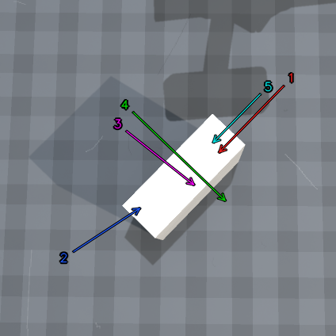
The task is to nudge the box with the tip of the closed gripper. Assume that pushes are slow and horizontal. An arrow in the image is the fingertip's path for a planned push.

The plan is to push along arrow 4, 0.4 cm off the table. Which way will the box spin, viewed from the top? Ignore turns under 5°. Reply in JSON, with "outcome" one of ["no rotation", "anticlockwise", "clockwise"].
{"outcome": "clockwise"}
